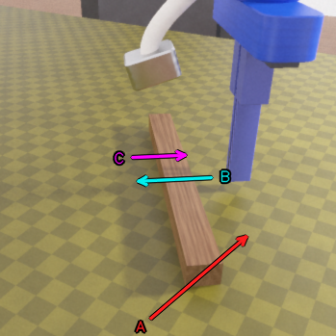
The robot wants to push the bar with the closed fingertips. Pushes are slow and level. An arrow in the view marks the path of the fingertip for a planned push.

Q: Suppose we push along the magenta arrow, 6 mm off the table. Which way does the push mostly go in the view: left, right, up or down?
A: right

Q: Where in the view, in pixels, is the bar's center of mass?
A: (175, 178)

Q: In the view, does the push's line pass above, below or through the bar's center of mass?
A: Above it

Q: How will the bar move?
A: It slides, and turns clockwise by about 15° (seen from above).
